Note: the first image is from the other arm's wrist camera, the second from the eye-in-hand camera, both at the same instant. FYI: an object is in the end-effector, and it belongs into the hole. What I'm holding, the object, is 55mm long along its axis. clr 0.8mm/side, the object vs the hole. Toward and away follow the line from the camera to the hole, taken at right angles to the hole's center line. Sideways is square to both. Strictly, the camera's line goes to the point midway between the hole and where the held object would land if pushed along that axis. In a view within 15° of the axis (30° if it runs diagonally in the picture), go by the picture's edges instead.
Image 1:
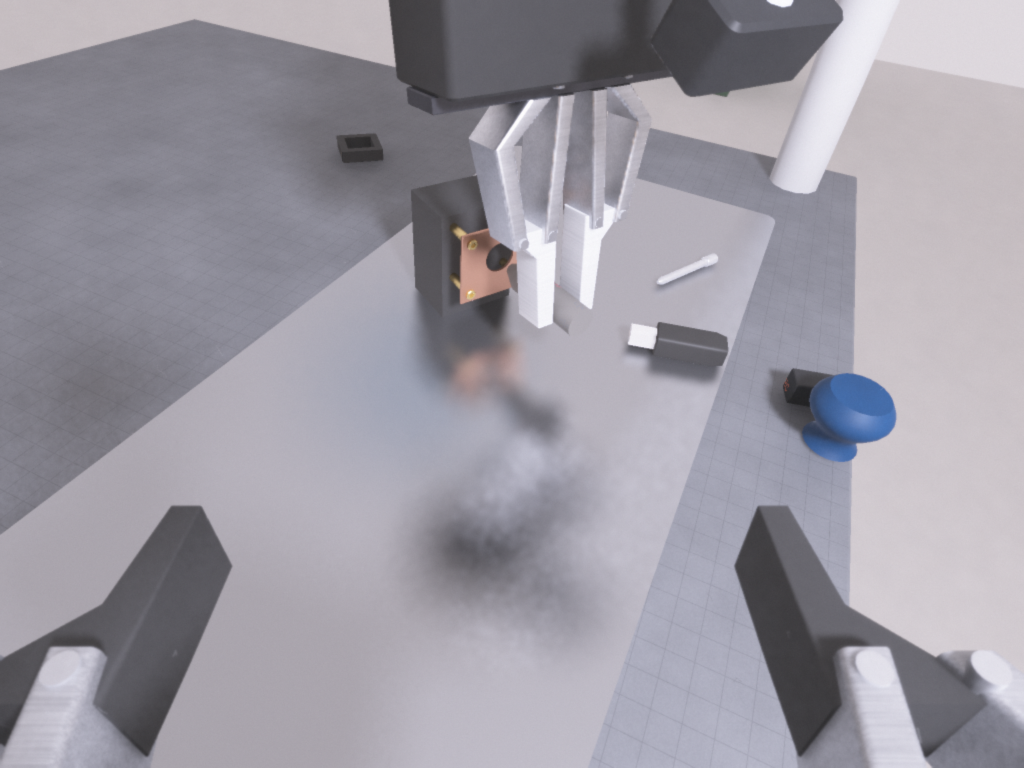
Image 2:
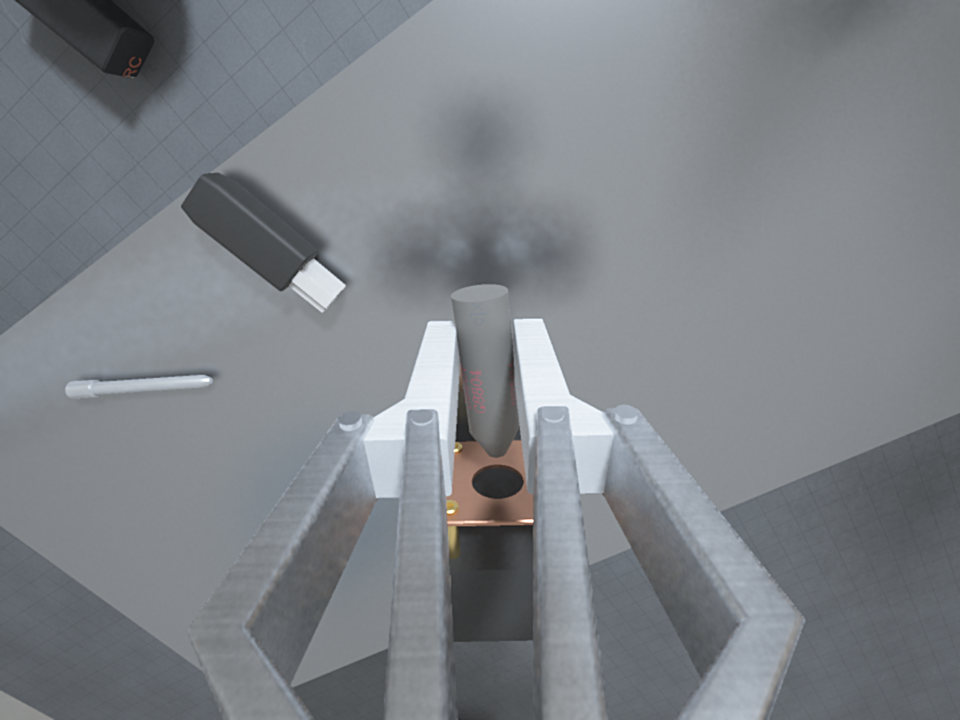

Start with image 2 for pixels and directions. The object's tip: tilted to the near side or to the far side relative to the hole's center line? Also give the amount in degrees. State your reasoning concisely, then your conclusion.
If it were straight, the object would be seen about 54° from end-on
It's seen about 54° from end-on
Its rear end leans 54 - 54 = 0°
Answer: 0°
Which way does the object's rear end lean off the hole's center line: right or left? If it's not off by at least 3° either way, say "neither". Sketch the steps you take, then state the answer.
Tip at [497, 451]
50 mm back along its center line: [481, 309]
If it were straight, that would be at [494, 308]
The difference has a component of 13.5 px left
At about 3.47 px/mm, that's 13.5 / 3.47 = 3.9 mm
Its rear end leans asin(3.9 / 50) = 4° that way, so its tip points right
Answer: left
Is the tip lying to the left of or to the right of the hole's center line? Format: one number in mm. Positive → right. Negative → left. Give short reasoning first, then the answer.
Tip at [497, 451], hole at [497, 480]
Gap along the axis ≈ 11.7 mm
Pushed straight in, it lands at [497, 479]
Its miss has a component of 0.1 px left
Scale that way ≈ 2.91 px/mm
Offset = 0.1 / 2.91 = 0.0 mm
Answer: 0.0
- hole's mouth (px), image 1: [499, 257]
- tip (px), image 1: [511, 268]
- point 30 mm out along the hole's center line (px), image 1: [531, 285]
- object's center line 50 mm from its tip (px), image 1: [573, 317]
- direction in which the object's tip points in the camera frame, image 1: [-0.62, -0.58, 0.53]
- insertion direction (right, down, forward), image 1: [-0.56, -0.61, 0.56]
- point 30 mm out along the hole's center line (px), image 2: [496, 405]
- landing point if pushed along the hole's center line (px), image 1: [499, 258]
